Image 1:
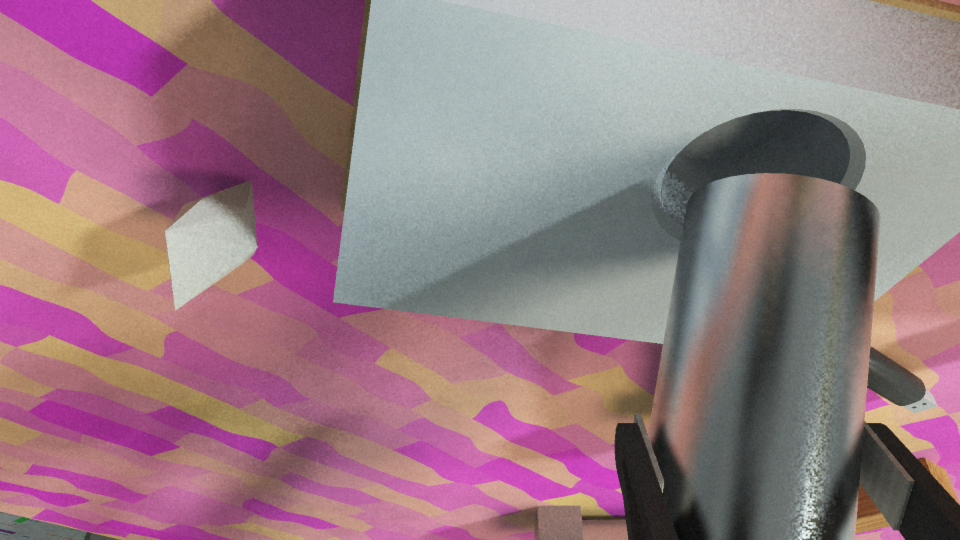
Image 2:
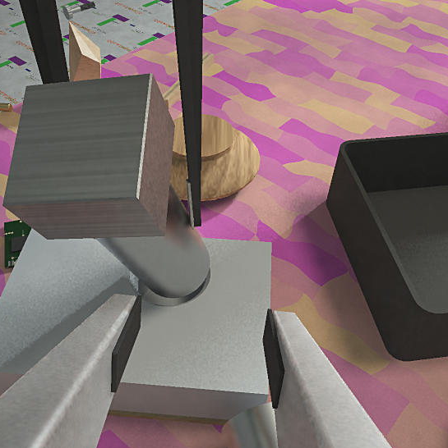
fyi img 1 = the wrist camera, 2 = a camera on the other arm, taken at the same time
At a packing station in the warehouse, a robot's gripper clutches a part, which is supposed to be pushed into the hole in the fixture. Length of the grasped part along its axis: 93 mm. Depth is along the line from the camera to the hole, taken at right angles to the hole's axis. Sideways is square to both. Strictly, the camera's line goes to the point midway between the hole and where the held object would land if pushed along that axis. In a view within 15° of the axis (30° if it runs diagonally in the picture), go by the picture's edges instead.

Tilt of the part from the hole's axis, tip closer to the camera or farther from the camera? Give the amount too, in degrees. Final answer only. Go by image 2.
Farther, 19°
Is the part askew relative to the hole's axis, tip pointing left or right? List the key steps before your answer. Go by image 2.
Tip at [175, 264]
50 mm back along its center line: [136, 213]
If it were straight, that would be at [166, 173]
The difference has a component of 33.6 px left
At about 2.85 px/mm, that's 33.6 / 2.85 = 11.8 mm
Its back end leans asin(11.8 / 50) = 14° that way, so its tip points right
=> Right
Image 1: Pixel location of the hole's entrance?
[755, 187]
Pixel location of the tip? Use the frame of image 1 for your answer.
[778, 216]
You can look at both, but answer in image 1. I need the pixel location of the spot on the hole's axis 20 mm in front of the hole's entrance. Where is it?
[782, 276]
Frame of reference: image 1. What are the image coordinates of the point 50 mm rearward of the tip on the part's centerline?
[742, 503]
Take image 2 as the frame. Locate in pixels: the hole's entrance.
[170, 273]
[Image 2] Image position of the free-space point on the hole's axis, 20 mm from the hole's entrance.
[166, 243]
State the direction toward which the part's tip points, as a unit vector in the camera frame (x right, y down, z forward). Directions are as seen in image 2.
[0.19, 0.28, 0.94]
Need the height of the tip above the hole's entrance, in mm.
6.6 mm
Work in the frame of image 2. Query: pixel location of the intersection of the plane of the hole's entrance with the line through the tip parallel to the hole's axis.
[176, 273]
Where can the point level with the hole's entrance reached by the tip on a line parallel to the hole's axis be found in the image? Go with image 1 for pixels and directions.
[769, 188]
